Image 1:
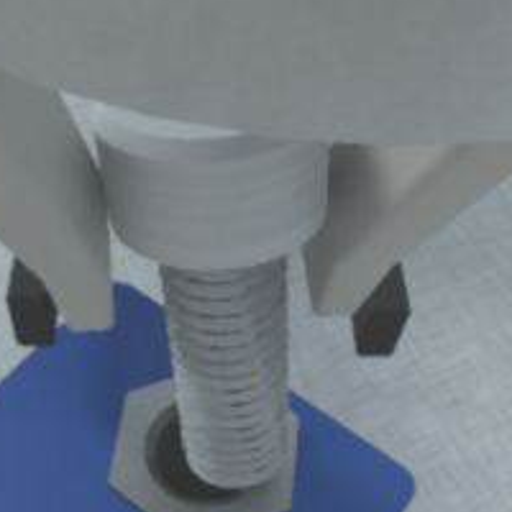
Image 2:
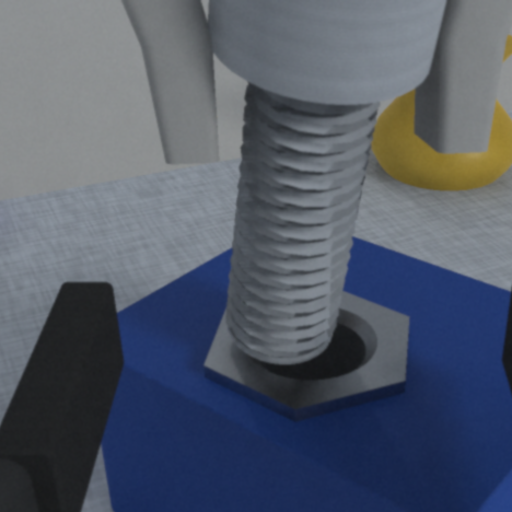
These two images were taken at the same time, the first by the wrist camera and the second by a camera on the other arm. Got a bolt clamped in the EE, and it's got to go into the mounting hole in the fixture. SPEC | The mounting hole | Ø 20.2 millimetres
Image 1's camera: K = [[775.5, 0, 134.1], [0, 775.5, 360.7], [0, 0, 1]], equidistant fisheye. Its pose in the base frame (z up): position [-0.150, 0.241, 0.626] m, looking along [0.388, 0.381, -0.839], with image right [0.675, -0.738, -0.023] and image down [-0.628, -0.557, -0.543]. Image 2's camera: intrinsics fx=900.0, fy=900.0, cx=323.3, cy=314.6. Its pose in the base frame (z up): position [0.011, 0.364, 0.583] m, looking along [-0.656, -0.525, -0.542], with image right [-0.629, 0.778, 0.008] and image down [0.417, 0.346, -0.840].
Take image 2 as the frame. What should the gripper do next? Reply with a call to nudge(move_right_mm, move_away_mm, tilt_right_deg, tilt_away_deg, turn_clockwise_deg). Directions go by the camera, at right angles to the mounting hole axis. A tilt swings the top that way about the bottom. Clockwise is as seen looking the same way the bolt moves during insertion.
nudge(5.6, -1.0, -7, 12, 0)
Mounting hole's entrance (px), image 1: (206, 449)
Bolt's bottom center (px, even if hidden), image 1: (236, 448)
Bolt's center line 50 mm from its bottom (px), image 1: (220, 236)
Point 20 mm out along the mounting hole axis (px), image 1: (212, 397)
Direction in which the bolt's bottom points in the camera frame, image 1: [0.14, 0.70, 0.70]
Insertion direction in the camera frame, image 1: [0.02, 0.54, 0.84]
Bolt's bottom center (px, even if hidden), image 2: (279, 326)
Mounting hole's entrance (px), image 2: (310, 340)
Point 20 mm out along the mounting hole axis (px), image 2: (311, 242)
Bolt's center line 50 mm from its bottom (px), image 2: (315, 81)
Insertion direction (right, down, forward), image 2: [-0.01, 0.84, 0.54]
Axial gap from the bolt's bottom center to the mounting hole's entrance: 2.3 mm
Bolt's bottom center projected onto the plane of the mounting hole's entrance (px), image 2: (280, 337)
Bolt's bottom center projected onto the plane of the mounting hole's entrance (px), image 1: (235, 454)

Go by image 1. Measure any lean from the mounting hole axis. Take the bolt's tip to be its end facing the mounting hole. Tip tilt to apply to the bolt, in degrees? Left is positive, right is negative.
+9°

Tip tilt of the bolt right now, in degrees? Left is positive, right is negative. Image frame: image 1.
-9°
